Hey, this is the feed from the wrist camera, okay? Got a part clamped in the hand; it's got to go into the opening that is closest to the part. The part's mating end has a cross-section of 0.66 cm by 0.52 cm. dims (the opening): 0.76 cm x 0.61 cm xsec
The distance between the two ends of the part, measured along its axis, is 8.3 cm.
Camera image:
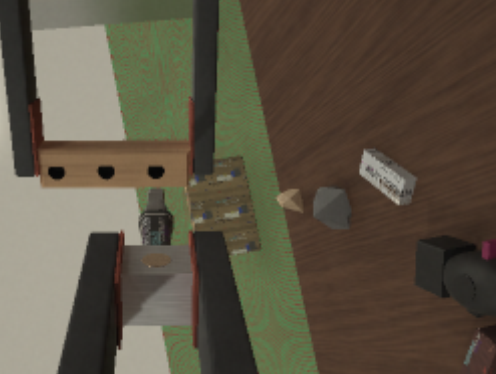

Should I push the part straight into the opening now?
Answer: Yes. It's lined up and straight, so guide it straight in.
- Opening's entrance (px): [155, 171]
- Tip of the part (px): [156, 191]
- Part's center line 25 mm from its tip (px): [156, 216]
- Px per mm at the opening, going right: 2.3
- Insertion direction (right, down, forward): [-0.01, -0.46, 0.89]
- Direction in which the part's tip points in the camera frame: [-0.01, -0.46, 0.89]

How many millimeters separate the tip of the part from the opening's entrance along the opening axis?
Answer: Can't tell exactly at this size: roughly 15 to 42 mm. A closer look would help.
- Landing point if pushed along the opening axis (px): [155, 171]
